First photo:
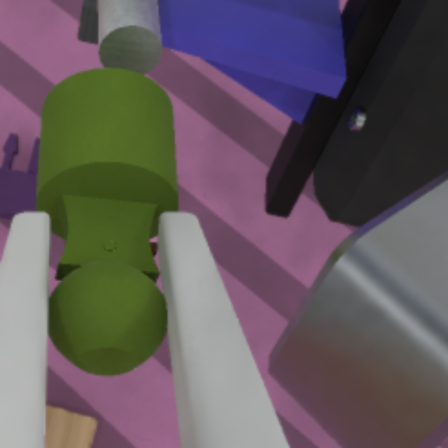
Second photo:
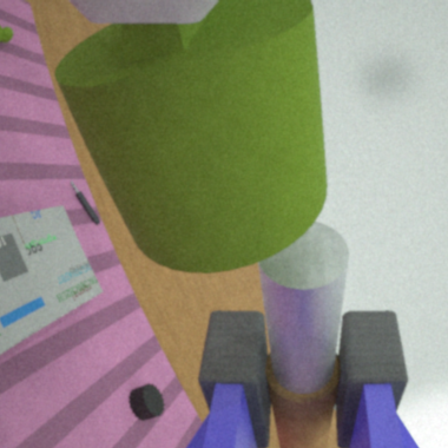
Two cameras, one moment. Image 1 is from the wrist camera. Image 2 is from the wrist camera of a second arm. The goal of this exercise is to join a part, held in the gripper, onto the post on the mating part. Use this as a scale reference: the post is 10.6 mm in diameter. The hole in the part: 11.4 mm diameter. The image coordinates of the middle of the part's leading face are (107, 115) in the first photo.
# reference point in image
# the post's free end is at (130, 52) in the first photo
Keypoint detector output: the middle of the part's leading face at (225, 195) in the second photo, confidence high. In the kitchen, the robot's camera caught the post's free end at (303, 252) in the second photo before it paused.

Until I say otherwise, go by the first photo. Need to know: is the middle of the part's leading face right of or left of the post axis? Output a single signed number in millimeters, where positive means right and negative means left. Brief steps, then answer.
Leading end at (107, 115), post at (130, 52)
Gap along the axis ≈ 6.6 mm
Pushed straight on, it lands at (106, 89)
Its miss has a component of 25.3 px left
Scale that way ≈ 5.89 px/mm
Offset = 25.3 / 5.89 = 4.3 mm
Answer: -4.3
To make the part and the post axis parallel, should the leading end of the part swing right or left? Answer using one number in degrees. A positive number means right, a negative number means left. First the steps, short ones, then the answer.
Leading end at (107, 115)
30 mm back along its center line: (106, 264)
If it were straight, that would be at (110, 253)
The difference has a component of 4.8 px left
At about 6.81 px/mm, that's 4.8 / 6.81 = 0.7 mm
Its tail end leans asin(0.7 / 30) = 1° that way, so its leading end points right
Answer: -1
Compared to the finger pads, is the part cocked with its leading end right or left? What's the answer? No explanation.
Right
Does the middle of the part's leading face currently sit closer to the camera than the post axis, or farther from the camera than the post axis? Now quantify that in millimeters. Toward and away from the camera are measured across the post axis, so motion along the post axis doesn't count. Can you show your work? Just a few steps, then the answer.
The first photo: leading end at (107, 115), post at (130, 52)
The second photo: leading end at (225, 195), post at (303, 252)
Let g be the gap along the axis, d the offset away from the first photo's camera, and s the offset to the right in the first photo
s ≈ -4.3 mm
In the first photo it looks 10.0 mm out along the axis: 0.61 g + 0.79 d + 0.02 s = 10.0
In the second photo it looks 6.2 mm out along the axis: 0.66 g - 0.16 d - 0.74 s = 6.2
Solving: g = 6.5 mm, d = 7.8 mm
Answer: Farther, 7.8 mm
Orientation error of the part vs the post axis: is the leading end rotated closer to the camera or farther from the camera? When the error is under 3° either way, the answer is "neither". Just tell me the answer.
Closer
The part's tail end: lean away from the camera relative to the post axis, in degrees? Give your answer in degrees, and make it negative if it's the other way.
5
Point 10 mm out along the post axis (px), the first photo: (132, 91)
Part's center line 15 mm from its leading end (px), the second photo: (191, 70)
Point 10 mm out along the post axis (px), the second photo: (303, 185)
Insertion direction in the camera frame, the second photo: [0.00, 0.62, 0.78]
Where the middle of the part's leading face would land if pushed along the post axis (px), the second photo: (232, 236)
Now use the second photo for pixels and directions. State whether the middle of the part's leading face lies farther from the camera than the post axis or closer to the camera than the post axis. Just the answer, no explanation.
Farther
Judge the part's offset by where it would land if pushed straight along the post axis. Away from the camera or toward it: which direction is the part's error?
Away from the camera.
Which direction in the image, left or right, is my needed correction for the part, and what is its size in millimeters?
Right, 8.1 mm
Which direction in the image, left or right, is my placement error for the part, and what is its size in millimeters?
Left, 8.1 mm
